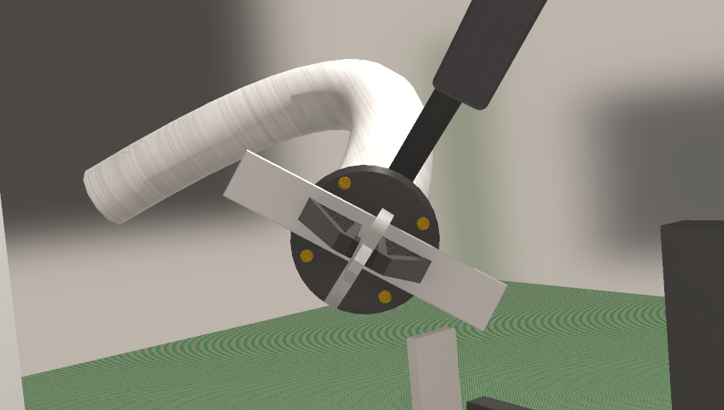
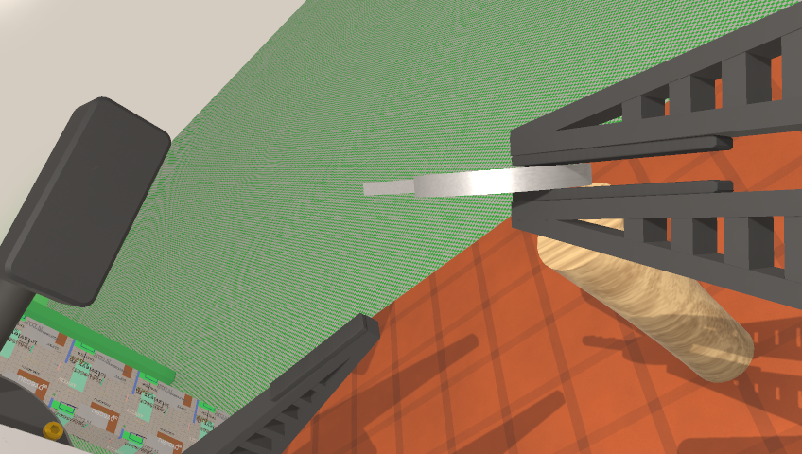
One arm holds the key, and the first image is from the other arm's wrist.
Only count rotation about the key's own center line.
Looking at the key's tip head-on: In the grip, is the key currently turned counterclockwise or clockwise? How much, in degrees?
clockwise, 4°
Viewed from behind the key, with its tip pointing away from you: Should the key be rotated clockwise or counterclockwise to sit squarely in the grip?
clockwise
